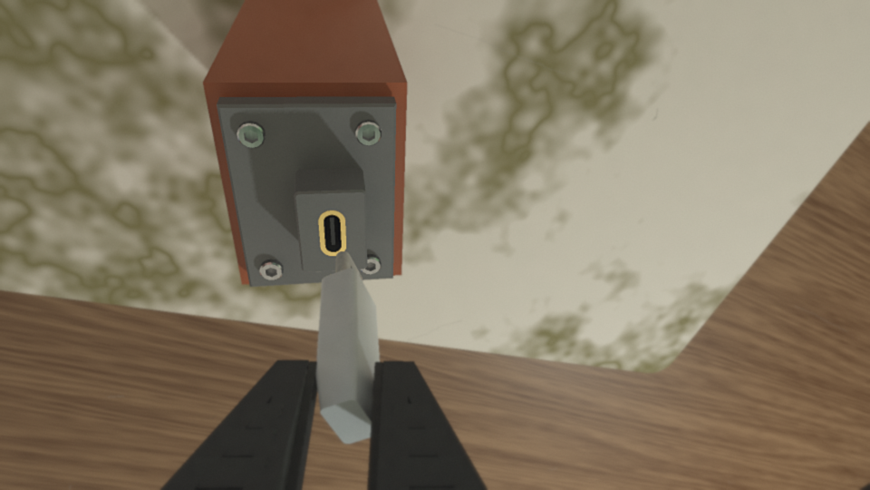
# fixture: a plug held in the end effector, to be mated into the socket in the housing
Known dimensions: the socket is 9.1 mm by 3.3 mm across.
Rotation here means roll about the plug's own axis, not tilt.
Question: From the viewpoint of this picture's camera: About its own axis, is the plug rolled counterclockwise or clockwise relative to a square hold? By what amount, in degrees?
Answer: counterclockwise, 22°

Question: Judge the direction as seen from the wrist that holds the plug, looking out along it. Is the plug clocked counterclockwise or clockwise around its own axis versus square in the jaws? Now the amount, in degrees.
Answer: counterclockwise, 22°

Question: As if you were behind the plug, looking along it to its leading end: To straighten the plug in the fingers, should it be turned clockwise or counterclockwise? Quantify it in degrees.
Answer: clockwise, 22°
